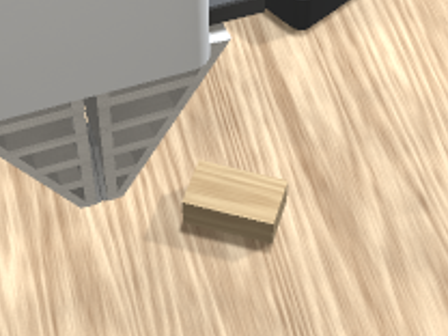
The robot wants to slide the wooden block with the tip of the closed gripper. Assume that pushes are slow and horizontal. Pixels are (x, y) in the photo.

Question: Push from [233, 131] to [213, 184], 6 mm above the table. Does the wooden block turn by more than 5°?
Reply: Yes
